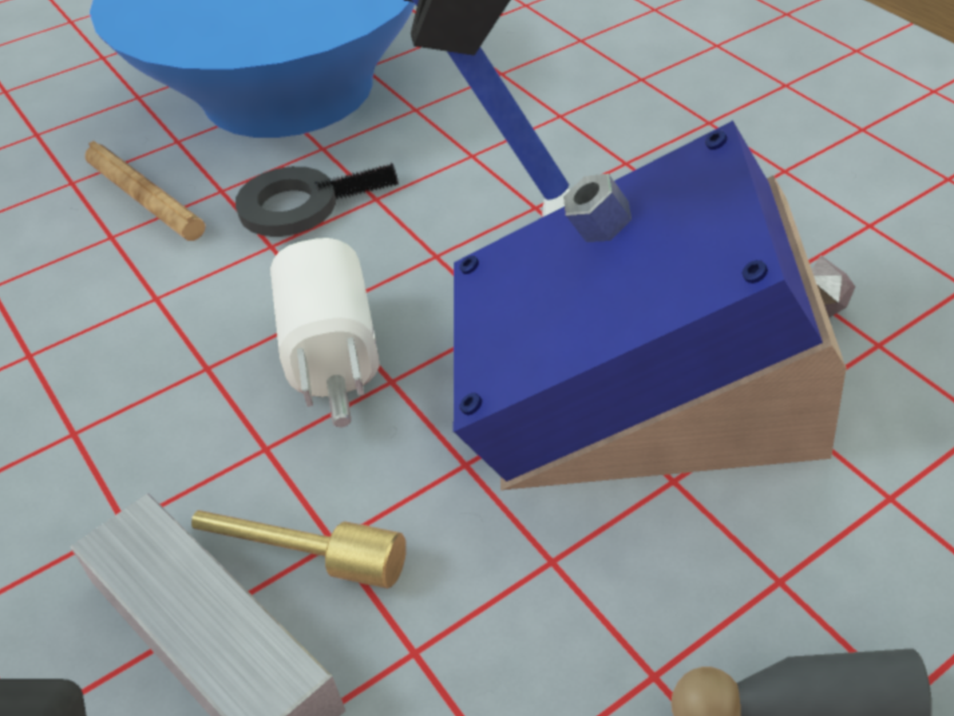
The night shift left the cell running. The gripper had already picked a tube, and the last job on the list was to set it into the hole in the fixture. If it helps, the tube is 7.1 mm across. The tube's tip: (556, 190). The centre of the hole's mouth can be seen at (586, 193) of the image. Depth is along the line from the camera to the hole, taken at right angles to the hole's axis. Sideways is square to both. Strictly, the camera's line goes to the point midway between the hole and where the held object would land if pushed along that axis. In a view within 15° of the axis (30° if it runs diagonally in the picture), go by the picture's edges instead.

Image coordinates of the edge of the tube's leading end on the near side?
(560, 196)

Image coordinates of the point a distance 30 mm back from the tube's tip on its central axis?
(492, 93)

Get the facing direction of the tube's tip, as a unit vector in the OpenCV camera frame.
[0.47, 0.70, 0.54]

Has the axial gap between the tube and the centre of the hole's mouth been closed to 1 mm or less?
no

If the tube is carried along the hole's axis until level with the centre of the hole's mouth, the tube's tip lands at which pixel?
(567, 204)

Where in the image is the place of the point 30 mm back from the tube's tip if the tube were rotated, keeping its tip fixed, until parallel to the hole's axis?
(490, 103)

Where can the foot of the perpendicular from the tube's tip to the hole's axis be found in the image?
(576, 179)

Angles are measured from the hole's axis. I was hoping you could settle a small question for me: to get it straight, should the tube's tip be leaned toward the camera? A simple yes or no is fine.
No

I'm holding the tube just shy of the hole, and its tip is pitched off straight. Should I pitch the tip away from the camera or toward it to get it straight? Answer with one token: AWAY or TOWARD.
AWAY

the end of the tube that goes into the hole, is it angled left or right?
left

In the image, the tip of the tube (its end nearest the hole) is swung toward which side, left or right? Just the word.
left
